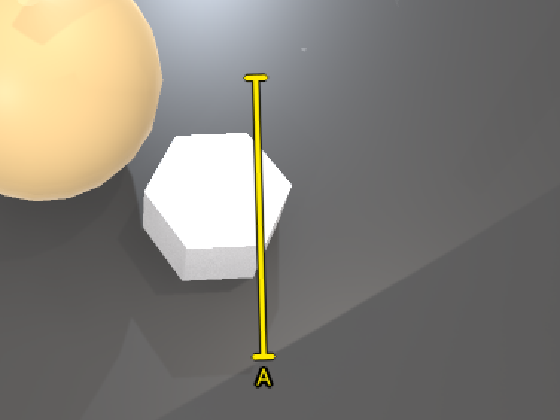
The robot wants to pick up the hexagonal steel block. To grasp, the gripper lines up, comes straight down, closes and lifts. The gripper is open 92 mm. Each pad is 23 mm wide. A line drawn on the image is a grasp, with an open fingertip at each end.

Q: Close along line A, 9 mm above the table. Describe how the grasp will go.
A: It's held firmly, and lifts cleanly.
